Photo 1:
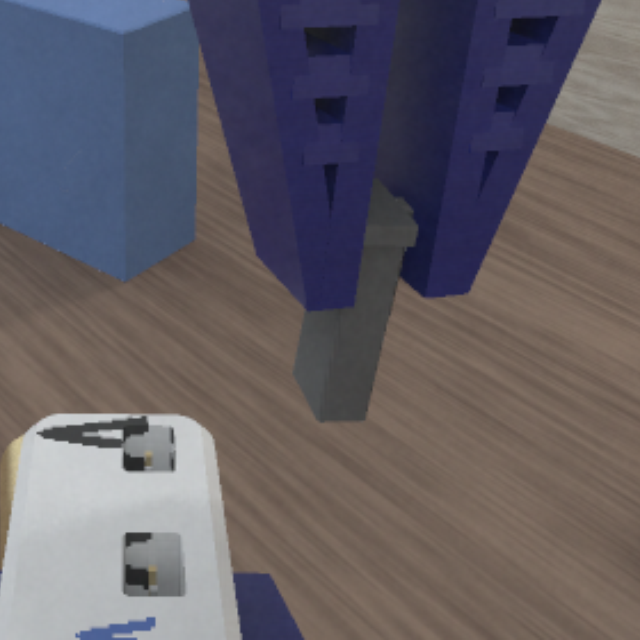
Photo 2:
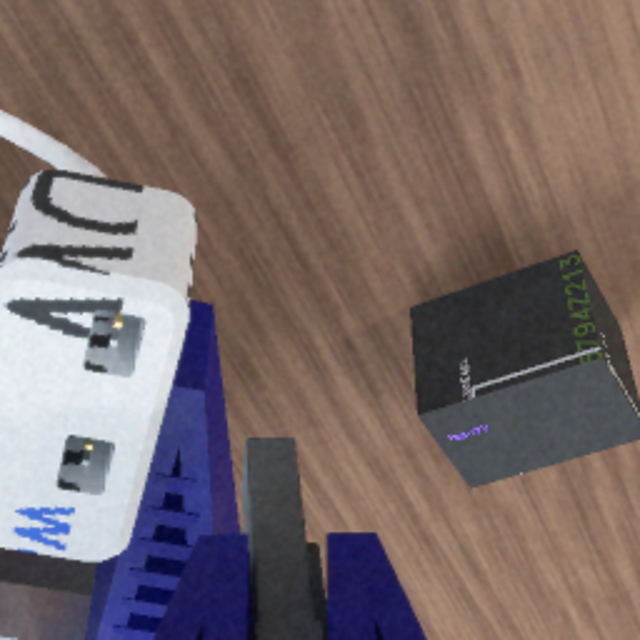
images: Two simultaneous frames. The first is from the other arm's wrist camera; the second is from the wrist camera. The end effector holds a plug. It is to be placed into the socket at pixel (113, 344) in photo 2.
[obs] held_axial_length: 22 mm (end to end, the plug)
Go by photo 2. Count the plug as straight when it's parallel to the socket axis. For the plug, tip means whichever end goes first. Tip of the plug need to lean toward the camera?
No
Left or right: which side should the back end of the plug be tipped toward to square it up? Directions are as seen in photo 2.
Left
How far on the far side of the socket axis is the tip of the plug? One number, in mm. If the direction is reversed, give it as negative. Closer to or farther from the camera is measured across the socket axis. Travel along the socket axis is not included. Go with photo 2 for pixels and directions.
6.3
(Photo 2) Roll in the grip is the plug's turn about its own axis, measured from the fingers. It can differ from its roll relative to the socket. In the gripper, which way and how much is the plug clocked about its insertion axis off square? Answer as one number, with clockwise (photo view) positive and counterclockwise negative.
5°
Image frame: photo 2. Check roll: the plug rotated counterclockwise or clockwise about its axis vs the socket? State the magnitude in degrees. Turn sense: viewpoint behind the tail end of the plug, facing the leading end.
Counterclockwise, 10°
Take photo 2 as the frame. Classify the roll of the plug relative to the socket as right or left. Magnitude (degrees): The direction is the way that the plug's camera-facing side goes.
Left, 10°
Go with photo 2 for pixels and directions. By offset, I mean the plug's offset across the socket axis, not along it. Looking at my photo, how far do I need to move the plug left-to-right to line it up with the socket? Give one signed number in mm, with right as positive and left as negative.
-16.5 mm
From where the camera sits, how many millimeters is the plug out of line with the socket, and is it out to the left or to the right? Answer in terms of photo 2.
16.5 mm, to the right
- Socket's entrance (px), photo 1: (149, 448)
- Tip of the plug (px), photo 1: (327, 397)
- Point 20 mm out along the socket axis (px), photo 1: (151, 268)
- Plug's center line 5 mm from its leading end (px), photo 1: (336, 354)
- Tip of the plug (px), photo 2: (267, 461)
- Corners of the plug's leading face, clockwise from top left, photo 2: (245, 435), (295, 434), (289, 485), (240, 486)
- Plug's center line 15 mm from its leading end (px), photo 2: (280, 602)
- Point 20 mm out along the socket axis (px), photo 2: (88, 498)
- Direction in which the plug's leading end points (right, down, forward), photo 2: [-0.07, -0.57, 0.82]
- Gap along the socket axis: 8.3 mm
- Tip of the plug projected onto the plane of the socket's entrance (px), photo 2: (268, 401)
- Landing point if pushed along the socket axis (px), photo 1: (322, 471)
